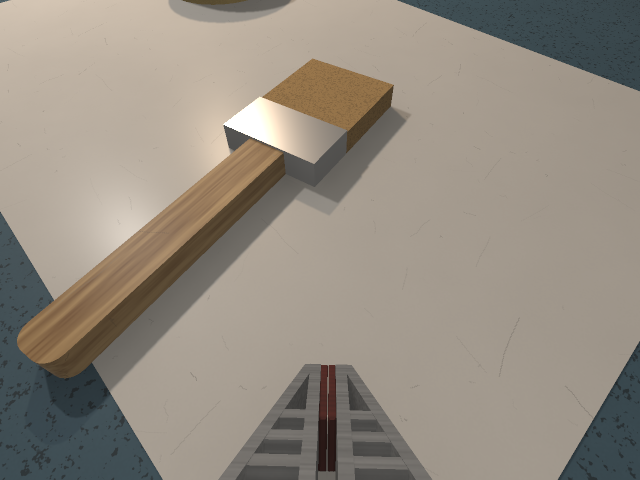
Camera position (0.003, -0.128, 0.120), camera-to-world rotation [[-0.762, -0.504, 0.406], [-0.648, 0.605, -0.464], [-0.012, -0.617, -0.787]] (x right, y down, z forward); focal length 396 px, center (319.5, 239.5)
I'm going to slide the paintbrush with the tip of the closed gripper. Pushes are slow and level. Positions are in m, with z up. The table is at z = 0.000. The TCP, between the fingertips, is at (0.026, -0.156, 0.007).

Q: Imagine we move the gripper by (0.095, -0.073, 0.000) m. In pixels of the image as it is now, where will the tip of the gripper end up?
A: (269, 129)

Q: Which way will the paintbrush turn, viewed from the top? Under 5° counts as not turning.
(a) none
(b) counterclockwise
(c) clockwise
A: a
